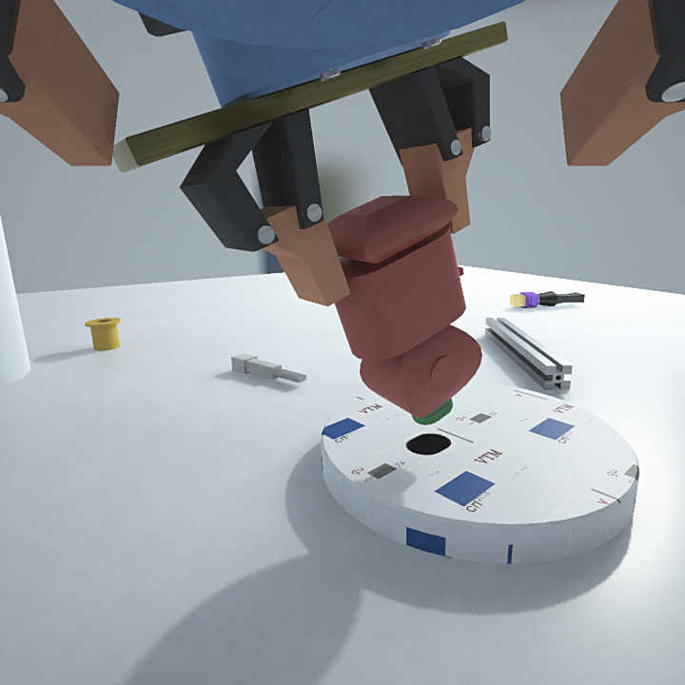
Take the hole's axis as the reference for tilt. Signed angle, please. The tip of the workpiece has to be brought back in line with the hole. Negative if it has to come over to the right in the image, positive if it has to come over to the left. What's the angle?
14°
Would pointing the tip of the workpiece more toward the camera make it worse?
No
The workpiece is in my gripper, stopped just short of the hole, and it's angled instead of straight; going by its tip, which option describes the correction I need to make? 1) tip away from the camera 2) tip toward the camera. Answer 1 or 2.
2
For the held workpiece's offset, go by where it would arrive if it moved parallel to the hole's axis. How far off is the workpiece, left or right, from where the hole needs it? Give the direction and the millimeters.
1.4 mm right
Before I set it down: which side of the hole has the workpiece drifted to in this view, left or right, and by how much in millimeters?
Right, 1.4 millimeters
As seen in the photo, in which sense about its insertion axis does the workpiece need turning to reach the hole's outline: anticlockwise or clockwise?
anticlockwise
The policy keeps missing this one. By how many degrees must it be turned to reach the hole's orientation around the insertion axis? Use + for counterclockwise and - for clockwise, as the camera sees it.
11°
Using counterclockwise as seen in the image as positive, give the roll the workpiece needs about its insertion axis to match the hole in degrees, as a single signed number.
11
